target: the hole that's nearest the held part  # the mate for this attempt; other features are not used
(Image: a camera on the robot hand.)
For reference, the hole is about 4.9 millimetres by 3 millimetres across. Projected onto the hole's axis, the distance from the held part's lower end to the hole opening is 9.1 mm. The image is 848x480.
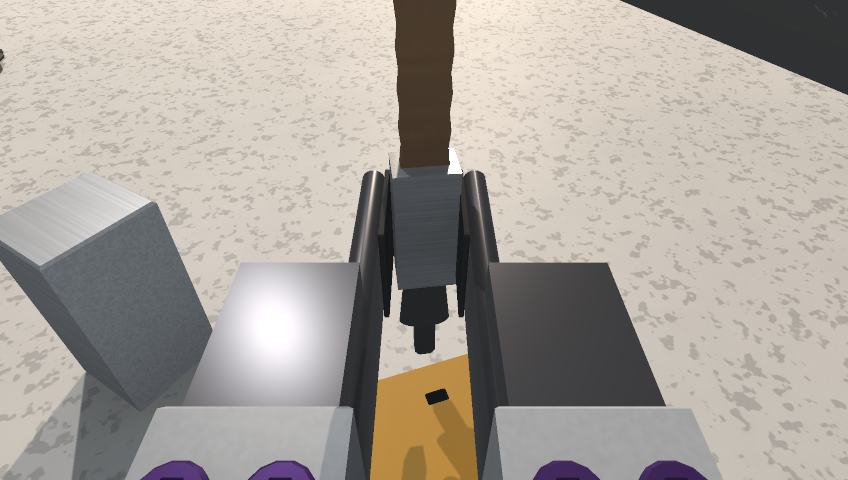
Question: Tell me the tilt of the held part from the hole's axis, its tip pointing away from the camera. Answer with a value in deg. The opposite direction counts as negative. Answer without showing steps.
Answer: 0

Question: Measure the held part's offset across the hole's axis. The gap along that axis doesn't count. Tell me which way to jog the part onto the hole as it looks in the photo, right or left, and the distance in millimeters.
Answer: Right, 2.9 millimeters

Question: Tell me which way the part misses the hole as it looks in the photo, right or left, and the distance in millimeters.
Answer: Left, 2.9 millimeters

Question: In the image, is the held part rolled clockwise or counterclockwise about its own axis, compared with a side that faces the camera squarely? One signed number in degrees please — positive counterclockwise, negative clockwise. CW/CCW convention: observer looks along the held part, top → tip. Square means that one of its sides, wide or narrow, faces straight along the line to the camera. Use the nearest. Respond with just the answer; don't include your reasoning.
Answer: +8

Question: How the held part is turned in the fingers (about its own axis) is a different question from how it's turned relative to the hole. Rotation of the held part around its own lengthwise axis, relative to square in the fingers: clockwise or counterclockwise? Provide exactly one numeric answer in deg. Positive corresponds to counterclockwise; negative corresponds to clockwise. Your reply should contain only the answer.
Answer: +8

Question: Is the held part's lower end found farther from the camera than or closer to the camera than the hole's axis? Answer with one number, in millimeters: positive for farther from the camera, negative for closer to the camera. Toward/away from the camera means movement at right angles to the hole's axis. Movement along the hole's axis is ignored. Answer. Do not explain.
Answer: +5.4

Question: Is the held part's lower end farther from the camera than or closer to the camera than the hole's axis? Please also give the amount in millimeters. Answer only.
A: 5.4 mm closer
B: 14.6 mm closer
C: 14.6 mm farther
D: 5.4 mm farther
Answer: D

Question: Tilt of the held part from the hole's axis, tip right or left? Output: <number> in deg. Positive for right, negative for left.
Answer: 0

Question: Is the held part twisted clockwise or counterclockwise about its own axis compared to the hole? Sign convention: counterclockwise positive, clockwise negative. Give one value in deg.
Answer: -12

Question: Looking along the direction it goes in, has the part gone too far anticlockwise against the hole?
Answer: No
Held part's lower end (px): (424, 351)
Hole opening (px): (436, 396)
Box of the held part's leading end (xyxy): [417, 347, 430, 354]
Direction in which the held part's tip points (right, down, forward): [0.00, 0.76, 0.65]
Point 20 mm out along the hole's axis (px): (438, 340)
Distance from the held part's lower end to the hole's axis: 6.1 mm
